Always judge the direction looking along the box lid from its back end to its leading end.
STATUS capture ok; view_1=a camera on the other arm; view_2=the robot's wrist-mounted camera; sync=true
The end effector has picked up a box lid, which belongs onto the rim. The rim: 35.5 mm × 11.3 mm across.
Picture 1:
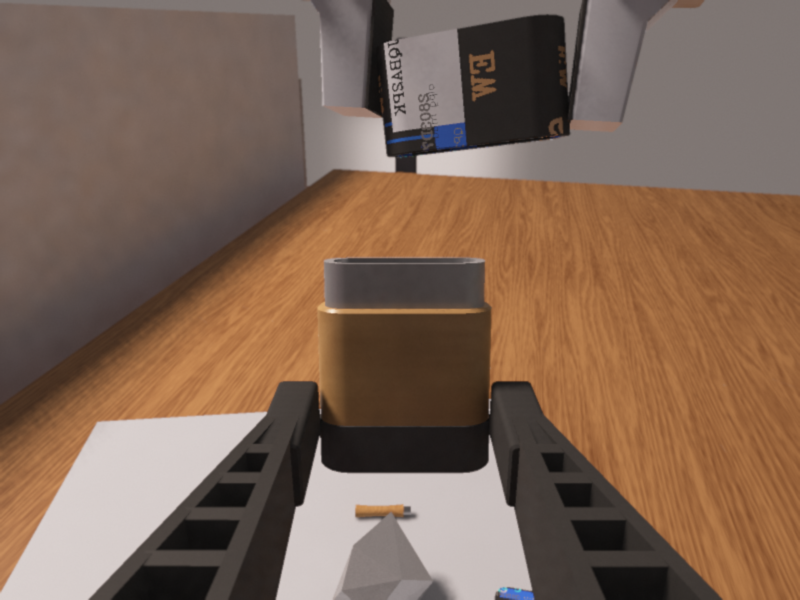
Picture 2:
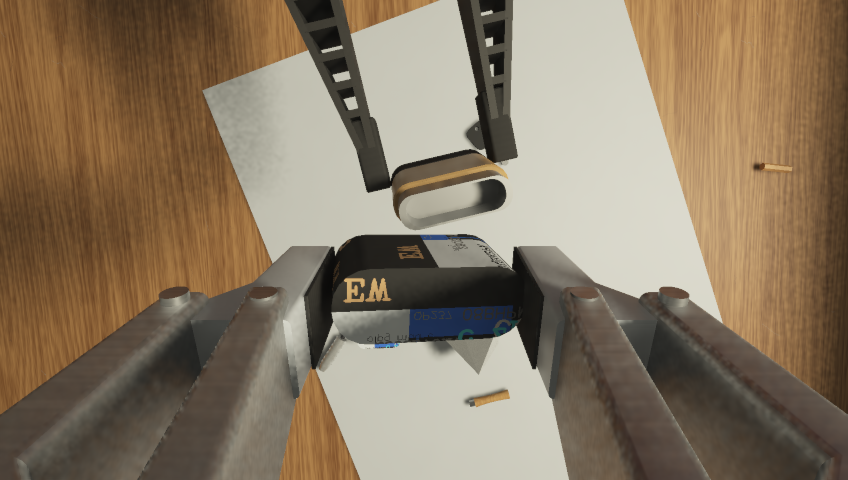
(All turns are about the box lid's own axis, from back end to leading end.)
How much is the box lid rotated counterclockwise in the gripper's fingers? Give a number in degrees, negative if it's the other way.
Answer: -2.9
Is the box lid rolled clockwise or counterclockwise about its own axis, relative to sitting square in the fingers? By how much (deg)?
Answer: 2.9 deg clockwise
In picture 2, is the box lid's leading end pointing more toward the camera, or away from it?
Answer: Away
